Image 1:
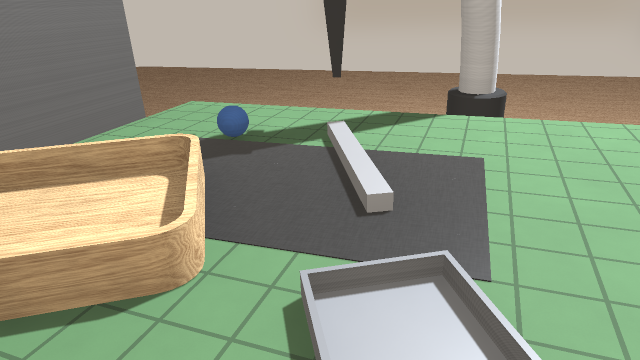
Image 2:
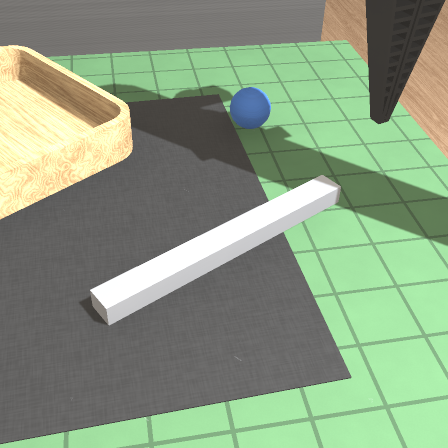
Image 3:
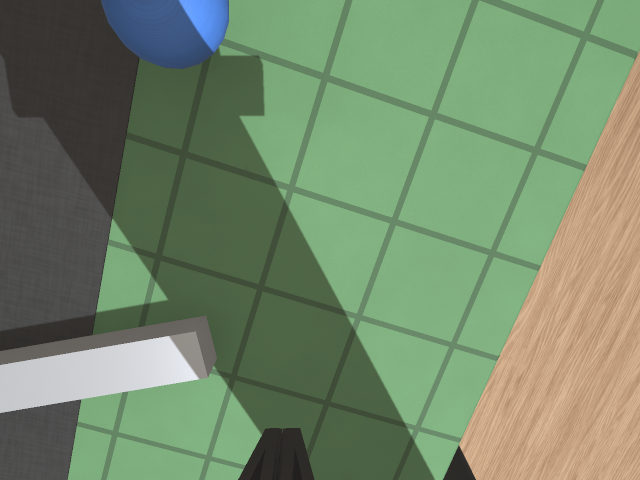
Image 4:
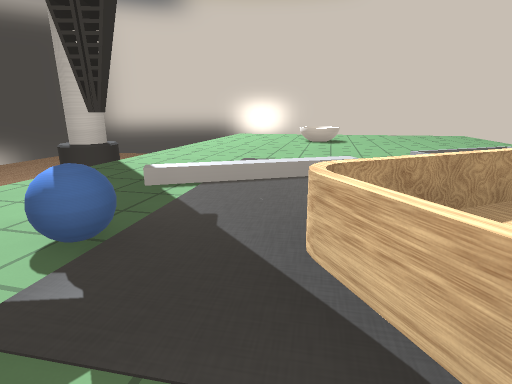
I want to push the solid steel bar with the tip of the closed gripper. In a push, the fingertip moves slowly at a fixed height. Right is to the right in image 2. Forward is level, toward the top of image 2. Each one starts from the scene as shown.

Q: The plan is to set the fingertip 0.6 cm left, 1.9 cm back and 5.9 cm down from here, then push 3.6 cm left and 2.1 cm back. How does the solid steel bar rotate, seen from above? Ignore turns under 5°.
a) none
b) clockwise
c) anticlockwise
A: a

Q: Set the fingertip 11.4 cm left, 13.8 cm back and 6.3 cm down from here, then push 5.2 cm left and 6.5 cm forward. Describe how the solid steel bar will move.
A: It slides, and turns clockwise by about 25° (seen from above).

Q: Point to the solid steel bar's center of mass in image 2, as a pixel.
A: (228, 240)

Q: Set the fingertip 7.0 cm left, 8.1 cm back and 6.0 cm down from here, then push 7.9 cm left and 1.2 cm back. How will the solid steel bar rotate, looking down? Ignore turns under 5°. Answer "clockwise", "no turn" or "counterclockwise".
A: no turn

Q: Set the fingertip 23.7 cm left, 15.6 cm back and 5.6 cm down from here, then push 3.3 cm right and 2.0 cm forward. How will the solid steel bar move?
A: It slides along with almost no turn.

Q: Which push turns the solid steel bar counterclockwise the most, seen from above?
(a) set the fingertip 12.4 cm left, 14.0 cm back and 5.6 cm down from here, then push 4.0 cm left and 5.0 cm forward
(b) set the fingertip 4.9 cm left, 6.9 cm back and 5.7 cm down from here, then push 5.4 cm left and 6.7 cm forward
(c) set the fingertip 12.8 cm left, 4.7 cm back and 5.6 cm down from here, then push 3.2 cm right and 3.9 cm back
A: (b)

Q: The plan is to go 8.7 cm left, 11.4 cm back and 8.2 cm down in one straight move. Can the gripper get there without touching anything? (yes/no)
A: no

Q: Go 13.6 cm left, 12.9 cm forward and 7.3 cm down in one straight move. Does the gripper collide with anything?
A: Yes.
